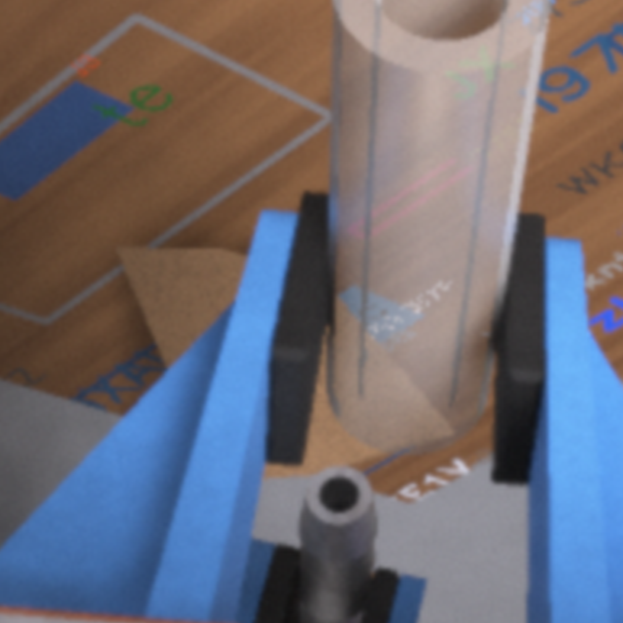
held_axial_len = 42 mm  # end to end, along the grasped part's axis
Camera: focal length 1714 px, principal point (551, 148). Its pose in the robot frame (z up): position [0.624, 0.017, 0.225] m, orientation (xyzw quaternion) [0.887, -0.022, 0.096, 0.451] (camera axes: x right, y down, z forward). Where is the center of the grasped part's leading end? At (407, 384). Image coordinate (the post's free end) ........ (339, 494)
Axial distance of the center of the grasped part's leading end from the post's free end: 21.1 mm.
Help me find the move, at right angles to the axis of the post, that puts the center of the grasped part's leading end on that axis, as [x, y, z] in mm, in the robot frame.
[-4.4, 0.2, -2.5]

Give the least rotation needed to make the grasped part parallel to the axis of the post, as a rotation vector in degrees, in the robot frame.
[0, 0, 0]

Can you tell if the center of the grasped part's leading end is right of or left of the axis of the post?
right

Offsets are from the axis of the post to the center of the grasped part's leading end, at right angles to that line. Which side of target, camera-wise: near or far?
Near.

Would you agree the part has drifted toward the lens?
Yes

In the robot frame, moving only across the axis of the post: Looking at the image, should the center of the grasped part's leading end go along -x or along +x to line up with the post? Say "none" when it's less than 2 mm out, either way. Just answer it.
-x

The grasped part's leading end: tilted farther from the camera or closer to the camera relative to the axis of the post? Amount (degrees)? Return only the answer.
0 deg

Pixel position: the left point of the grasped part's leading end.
(326, 381)

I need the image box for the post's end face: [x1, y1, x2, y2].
[306, 465, 371, 524]

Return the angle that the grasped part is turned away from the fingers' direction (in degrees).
71

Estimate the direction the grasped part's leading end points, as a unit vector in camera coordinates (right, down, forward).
[-0.11, 0.62, 0.78]

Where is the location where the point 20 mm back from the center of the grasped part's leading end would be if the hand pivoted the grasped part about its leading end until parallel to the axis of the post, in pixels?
(421, 224)

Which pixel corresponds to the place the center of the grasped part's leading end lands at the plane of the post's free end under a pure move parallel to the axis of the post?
(396, 515)
